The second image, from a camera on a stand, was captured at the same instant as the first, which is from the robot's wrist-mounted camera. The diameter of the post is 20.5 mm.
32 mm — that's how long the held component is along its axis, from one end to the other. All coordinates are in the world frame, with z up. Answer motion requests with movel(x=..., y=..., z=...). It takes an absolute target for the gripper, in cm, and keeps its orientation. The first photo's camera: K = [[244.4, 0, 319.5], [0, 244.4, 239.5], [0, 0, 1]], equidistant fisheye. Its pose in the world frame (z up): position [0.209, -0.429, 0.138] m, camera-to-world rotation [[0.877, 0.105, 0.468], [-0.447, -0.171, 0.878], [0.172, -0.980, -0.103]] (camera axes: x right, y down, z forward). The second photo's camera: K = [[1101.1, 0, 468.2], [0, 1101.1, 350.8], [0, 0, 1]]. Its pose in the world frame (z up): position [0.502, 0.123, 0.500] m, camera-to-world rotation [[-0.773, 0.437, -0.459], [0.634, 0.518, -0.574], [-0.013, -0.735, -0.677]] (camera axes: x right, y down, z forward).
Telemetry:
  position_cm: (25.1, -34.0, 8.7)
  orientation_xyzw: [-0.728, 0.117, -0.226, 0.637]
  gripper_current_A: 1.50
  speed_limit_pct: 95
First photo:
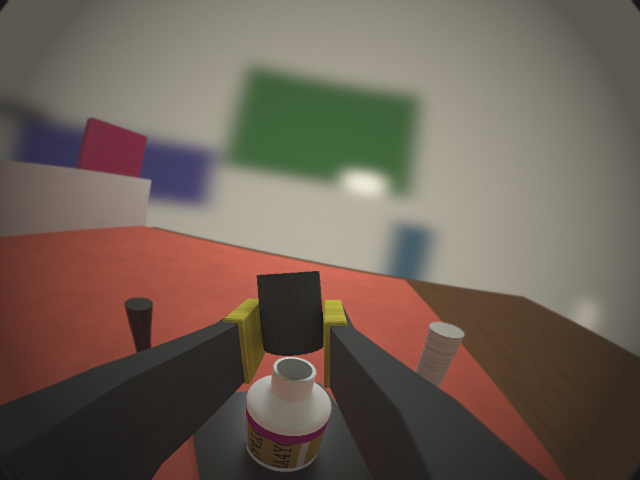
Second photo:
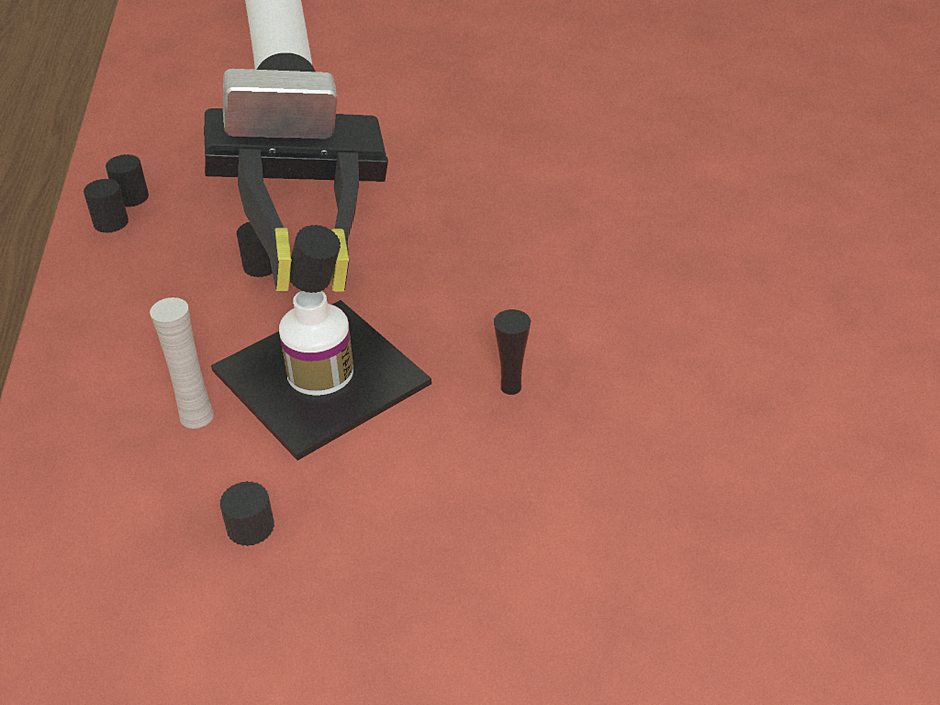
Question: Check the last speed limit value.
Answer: 95%

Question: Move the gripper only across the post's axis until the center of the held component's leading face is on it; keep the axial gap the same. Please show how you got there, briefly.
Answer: Now at (25.1, -34.0, 8.7)
Move by (0.3, 0.2, 0.0)
x: 25.1 + 0.3 = 25.4
y: -34.0 + 0.2 = -33.8
z: 8.7 + 0.0 = 8.7
Final answer: movel(x=25.4, y=-33.8, z=8.7)

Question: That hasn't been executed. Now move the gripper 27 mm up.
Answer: movel(x=25.1, y=-34.0, z=11.4)
